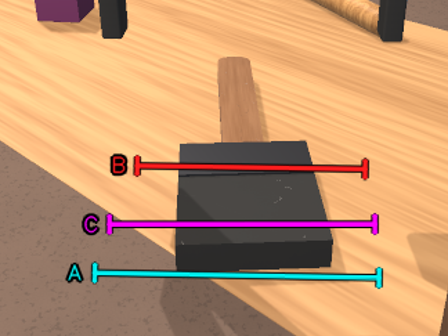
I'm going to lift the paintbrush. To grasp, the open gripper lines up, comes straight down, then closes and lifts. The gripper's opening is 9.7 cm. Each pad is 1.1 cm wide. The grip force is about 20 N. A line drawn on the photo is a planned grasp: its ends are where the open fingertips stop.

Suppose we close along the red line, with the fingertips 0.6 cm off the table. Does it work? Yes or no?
Yes
